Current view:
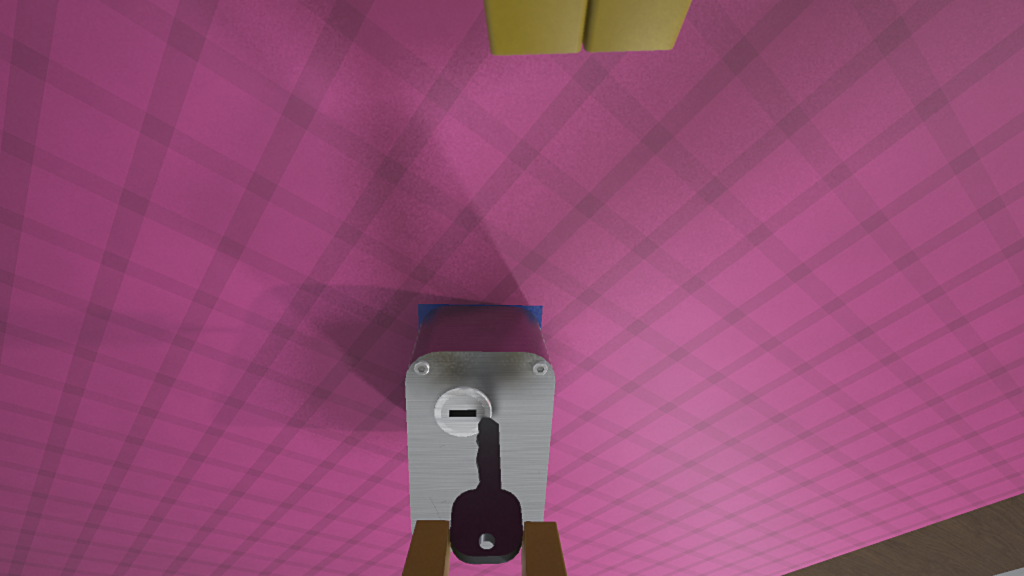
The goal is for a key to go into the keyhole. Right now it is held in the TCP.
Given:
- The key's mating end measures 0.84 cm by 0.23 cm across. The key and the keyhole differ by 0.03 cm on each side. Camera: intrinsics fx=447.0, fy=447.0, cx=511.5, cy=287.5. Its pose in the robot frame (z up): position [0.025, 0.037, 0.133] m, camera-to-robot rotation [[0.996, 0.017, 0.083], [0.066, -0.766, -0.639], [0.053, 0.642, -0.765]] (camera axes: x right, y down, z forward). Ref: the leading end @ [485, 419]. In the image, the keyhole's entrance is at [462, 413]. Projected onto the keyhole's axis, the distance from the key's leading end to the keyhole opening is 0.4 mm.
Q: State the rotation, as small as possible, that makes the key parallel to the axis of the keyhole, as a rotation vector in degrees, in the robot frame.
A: [-10, 0, 0]

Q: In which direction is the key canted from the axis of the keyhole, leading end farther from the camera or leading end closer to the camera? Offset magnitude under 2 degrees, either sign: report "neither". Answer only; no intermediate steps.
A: Closer

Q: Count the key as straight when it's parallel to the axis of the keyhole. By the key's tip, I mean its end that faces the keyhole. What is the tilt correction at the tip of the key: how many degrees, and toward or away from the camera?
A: 10° away from the camera

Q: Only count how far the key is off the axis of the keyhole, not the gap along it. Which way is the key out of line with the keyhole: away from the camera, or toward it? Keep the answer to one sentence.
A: It is out of line away from the camera.

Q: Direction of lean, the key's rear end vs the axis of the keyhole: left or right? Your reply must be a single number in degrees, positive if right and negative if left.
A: -1

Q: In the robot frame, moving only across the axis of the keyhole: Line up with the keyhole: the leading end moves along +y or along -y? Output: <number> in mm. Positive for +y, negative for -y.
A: 2

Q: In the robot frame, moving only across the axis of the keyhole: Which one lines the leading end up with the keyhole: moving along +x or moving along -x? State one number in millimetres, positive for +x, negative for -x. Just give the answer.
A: -8

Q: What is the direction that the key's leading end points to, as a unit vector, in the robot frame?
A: [0.01, -0.19, -0.98]

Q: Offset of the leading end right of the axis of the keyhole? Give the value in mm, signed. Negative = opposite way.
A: 8

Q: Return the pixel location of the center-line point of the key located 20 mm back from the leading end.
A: [486, 470]

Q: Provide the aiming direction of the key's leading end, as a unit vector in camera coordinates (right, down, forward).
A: [-0.06, -0.49, 0.87]

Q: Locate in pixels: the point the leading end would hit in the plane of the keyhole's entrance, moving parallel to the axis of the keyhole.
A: [485, 419]

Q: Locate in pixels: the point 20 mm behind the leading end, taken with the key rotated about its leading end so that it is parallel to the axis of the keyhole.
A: [487, 461]
